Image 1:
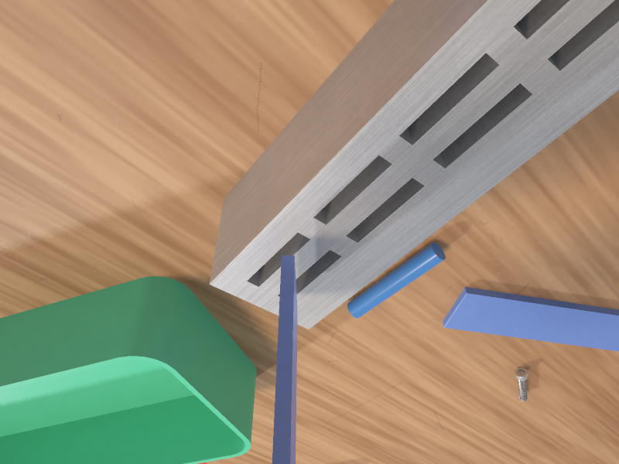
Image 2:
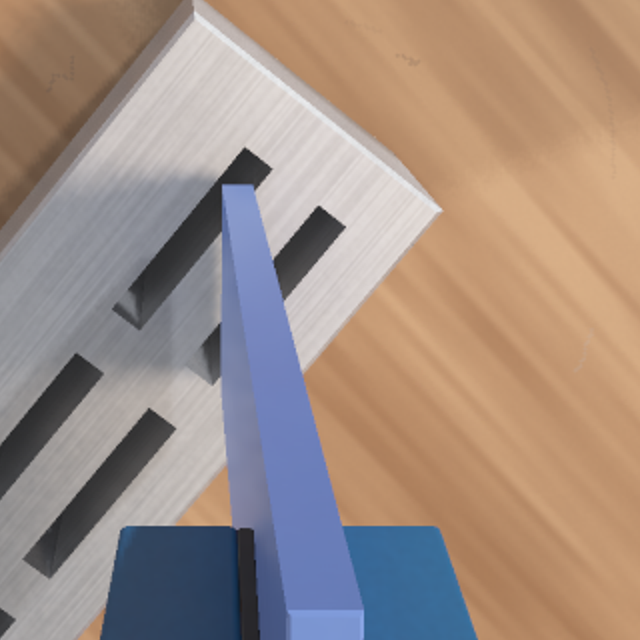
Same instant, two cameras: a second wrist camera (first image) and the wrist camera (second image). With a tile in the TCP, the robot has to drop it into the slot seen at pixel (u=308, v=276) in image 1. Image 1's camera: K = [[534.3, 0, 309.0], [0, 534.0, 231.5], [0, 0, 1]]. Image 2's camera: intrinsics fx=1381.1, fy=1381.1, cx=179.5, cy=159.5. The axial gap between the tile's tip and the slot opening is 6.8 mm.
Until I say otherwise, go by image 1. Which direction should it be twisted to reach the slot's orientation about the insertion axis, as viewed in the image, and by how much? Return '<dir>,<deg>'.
clockwise,39
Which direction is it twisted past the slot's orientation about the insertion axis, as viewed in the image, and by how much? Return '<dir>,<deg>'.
counterclockwise,39
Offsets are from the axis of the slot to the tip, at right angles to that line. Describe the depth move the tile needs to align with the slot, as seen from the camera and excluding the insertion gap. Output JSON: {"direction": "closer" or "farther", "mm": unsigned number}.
{"direction": "farther", "mm": 4.1}
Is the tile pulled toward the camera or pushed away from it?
pulled
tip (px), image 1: [290, 285]
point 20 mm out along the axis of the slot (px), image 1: [308, 331]
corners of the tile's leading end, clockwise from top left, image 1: [281, 255], [294, 255], [297, 312], [285, 312]
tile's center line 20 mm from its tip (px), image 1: [288, 344]
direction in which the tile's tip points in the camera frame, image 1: [0.00, -0.69, 0.72]
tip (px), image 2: [236, 289]
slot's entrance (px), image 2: [191, 239]
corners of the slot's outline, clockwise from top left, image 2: [244, 146], [273, 169], [139, 330], [111, 309]
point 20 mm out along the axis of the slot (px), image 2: [193, 284]
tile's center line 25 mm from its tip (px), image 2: [246, 357]
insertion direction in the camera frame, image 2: [0.00, -0.18, 0.98]
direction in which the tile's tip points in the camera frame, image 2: [0.00, -0.18, 0.98]
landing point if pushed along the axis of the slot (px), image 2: [234, 273]
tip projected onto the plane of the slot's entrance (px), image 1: [290, 267]
